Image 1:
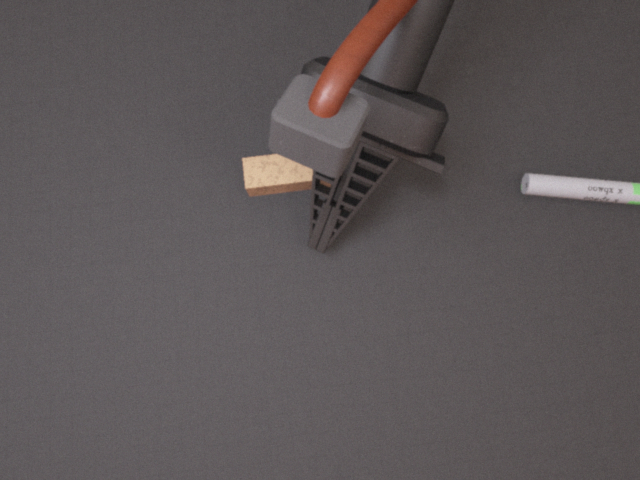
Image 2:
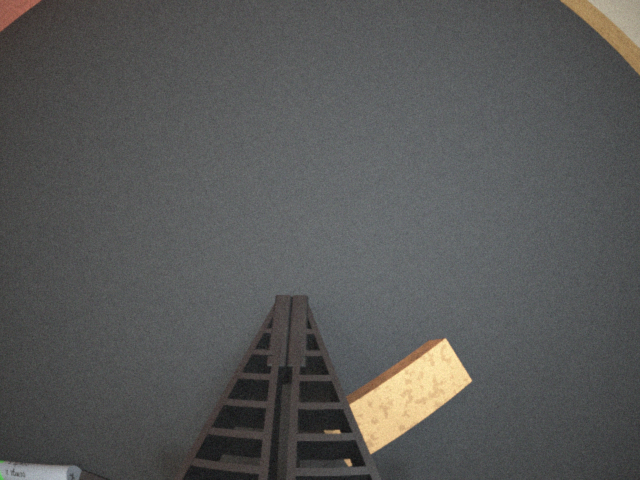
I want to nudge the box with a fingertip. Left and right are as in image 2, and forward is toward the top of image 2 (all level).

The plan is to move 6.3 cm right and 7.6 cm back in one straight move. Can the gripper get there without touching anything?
No

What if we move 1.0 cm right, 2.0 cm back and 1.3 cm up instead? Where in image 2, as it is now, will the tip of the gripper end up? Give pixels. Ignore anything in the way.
[316, 350]

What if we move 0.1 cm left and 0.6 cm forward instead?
[290, 292]

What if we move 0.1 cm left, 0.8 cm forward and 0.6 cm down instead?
[290, 291]

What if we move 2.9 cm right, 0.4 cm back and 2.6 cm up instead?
[369, 305]
